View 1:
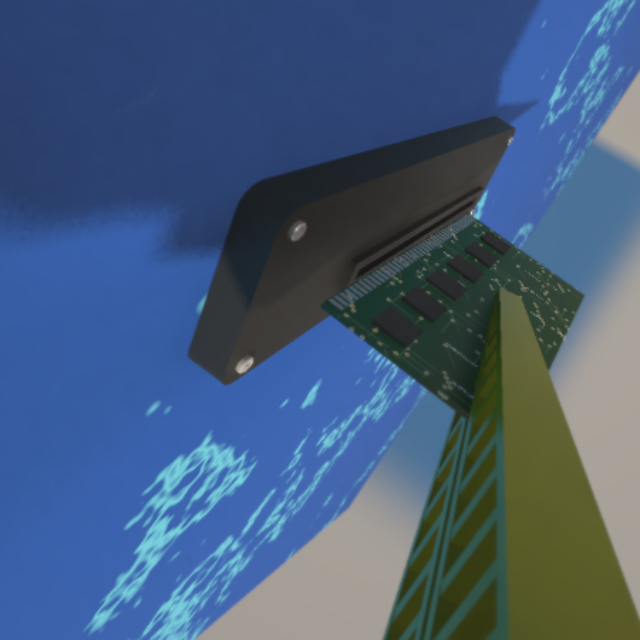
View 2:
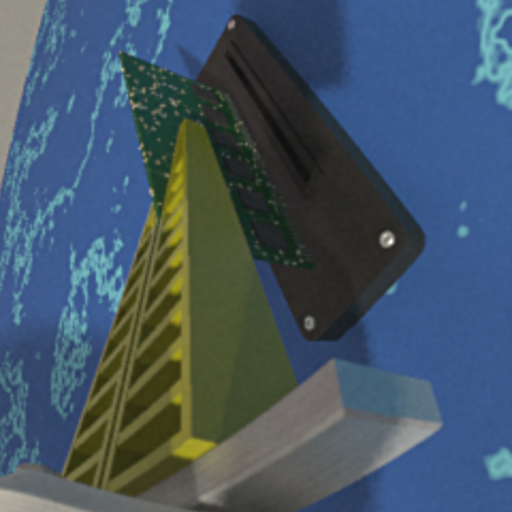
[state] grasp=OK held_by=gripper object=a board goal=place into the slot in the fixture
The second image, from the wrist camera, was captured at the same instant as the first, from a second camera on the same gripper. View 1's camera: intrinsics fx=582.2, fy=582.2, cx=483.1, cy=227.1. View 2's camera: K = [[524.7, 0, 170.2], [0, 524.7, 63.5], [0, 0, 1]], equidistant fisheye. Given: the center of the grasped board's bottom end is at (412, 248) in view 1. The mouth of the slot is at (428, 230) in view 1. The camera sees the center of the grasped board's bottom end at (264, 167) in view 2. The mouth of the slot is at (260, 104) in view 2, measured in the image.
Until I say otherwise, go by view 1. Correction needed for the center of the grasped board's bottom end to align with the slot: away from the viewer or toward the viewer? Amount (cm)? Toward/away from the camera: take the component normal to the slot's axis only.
3.1 cm away
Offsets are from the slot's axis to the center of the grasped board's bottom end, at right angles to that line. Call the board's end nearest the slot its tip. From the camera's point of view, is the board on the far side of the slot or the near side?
The near side
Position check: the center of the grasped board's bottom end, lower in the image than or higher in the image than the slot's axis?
lower
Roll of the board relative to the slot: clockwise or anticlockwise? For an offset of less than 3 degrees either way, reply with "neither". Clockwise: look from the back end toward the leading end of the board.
neither
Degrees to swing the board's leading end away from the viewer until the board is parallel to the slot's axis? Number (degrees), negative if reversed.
1
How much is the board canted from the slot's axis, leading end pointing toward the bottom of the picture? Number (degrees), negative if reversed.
-3
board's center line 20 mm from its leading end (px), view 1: (470, 290)
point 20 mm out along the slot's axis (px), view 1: (478, 262)
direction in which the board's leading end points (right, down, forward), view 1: [-0.81, -0.57, 0.14]
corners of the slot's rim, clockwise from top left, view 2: (227, 49), (311, 175), (305, 183), (224, 55)
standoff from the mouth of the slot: 0.6 cm
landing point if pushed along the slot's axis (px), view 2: (279, 171)
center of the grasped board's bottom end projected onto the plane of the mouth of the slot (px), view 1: (393, 236)
